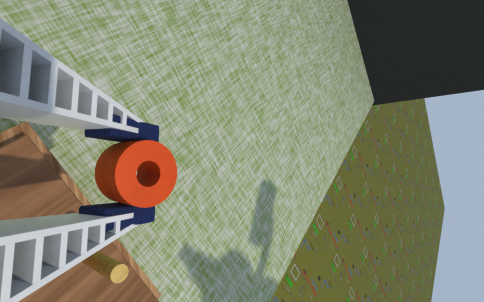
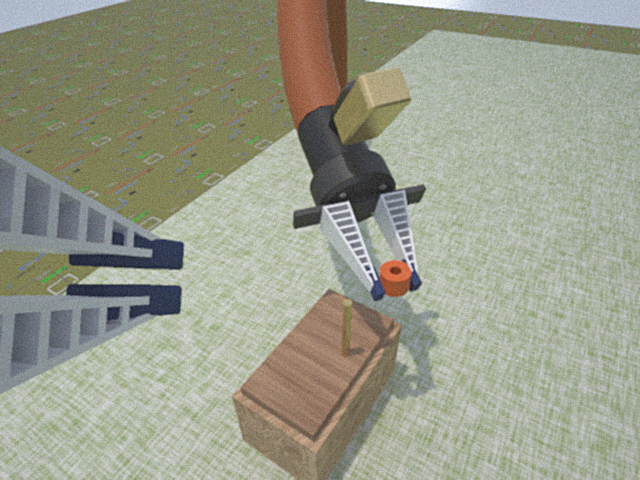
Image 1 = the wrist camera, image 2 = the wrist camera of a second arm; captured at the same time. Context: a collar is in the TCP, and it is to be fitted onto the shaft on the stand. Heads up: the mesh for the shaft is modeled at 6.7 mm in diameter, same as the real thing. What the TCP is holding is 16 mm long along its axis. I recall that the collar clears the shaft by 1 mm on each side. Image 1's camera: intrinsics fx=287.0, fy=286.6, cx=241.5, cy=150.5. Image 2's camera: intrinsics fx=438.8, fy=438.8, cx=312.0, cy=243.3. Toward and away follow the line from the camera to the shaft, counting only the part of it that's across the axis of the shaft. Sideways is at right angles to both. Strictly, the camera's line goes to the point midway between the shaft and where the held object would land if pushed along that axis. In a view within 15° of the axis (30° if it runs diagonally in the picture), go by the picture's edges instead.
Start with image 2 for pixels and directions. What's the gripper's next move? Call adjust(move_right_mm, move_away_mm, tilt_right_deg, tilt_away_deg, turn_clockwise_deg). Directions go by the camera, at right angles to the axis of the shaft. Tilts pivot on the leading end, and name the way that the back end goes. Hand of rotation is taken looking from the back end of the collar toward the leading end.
adjust(-32.6, -18.3, 1, 1, 0)
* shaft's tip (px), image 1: (119, 273)
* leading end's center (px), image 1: (126, 171)
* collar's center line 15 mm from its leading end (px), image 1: (146, 173)
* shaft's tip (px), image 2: (347, 302)
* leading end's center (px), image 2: (393, 286)
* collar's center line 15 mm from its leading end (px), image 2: (395, 271)
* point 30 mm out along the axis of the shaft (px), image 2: (348, 272)
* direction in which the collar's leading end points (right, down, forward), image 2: [0.05, 0.76, 0.65]
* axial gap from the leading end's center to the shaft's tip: 2.8 mm
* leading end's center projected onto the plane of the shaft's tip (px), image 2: (393, 289)
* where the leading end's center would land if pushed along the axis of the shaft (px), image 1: (122, 171)
